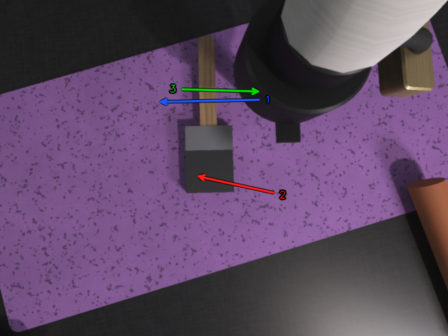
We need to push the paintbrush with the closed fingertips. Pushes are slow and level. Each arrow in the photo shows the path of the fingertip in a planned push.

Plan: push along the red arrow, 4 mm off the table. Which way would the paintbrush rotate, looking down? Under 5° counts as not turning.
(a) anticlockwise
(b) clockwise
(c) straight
b
